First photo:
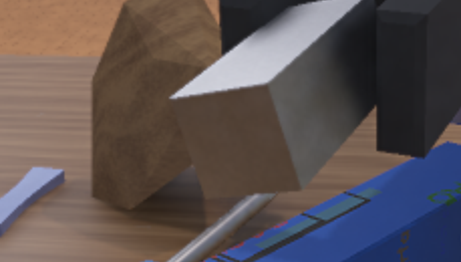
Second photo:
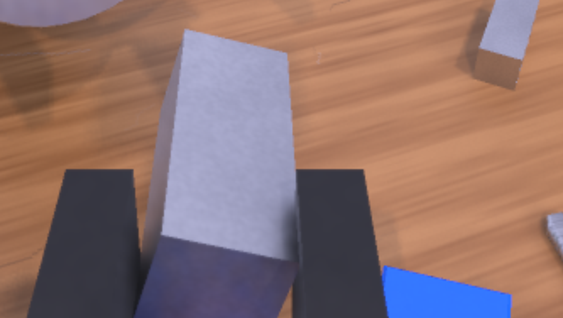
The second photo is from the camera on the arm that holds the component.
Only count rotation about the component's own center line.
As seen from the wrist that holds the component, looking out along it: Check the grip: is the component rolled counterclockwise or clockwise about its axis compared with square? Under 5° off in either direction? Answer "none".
Clockwise
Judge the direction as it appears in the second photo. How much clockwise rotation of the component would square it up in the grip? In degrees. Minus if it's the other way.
-16
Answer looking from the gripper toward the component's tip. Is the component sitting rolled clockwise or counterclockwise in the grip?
Clockwise
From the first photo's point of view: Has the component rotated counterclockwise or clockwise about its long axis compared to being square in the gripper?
Counterclockwise
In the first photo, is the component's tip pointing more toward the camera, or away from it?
Toward
